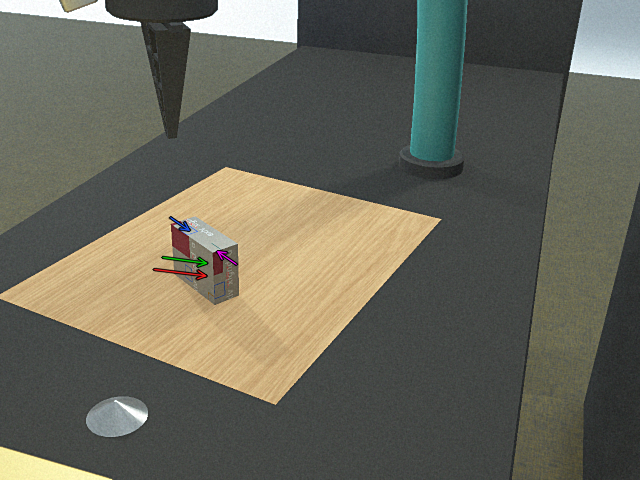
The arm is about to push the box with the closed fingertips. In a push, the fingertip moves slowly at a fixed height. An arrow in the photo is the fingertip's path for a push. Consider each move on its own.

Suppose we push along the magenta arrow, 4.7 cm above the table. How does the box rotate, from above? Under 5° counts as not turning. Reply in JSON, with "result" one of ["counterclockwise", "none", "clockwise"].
{"result": "none"}

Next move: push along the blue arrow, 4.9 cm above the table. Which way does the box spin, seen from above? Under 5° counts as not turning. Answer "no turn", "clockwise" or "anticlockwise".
no turn
